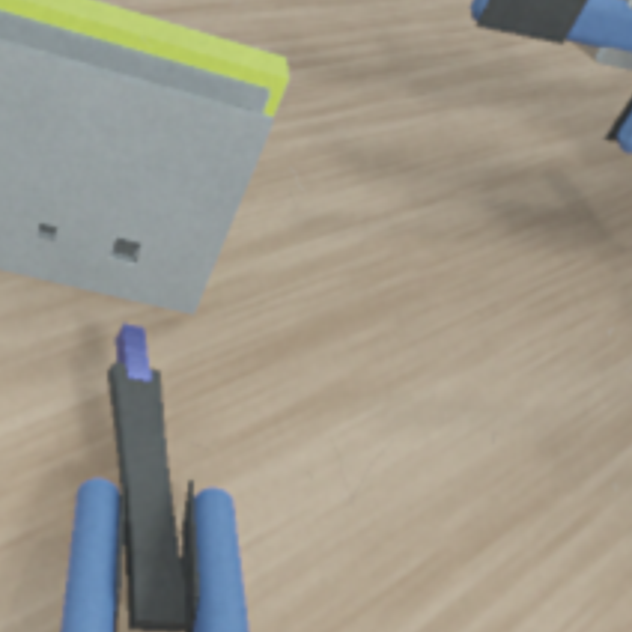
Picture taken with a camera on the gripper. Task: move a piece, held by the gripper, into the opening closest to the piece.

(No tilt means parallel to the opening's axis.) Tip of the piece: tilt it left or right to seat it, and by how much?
Right by 7°

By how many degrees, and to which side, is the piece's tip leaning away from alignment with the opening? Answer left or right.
7 degrees, left

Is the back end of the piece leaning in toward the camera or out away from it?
away

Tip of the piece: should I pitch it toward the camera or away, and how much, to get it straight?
Away, 6°

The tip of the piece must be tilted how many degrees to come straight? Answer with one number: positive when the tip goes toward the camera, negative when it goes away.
-6°

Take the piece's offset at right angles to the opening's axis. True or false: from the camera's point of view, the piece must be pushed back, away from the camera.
False

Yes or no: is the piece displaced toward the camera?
No

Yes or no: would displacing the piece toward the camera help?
Yes

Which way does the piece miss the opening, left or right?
right
